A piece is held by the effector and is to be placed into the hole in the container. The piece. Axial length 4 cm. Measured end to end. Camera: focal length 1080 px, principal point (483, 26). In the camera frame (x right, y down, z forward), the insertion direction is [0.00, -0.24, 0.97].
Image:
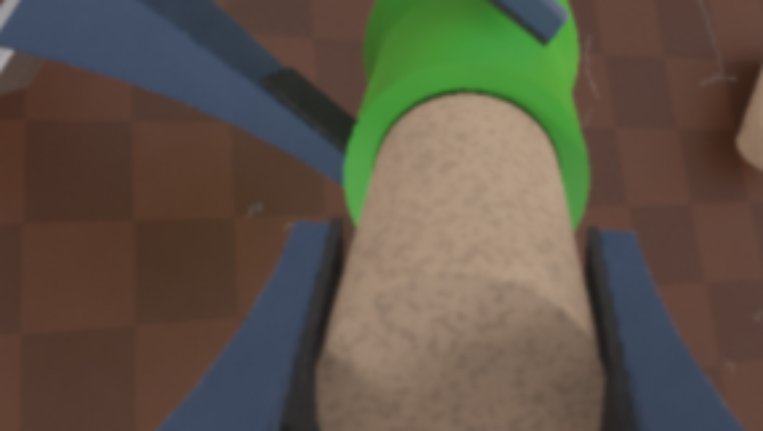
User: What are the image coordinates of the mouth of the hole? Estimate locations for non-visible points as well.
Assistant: (466, 179)
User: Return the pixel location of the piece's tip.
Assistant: (466, 178)
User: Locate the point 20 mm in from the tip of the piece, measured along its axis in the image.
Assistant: (463, 271)
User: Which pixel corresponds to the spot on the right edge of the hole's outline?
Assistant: (561, 182)
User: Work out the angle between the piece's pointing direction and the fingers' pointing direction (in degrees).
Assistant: 0.0
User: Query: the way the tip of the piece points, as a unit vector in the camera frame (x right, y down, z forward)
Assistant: [0.00, -0.34, 0.94]
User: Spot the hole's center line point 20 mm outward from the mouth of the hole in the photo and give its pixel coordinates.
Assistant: (464, 250)
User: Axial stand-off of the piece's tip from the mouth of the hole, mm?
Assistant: 5.2 mm
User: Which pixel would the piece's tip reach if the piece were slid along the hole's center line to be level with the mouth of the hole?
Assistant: (467, 163)
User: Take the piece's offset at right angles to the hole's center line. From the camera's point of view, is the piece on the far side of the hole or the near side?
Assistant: The near side
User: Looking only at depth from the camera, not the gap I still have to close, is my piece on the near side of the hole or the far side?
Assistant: It's on the near side.
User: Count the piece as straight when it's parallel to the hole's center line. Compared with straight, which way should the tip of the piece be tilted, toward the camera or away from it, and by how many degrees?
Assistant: Away from the camera, 6.1°
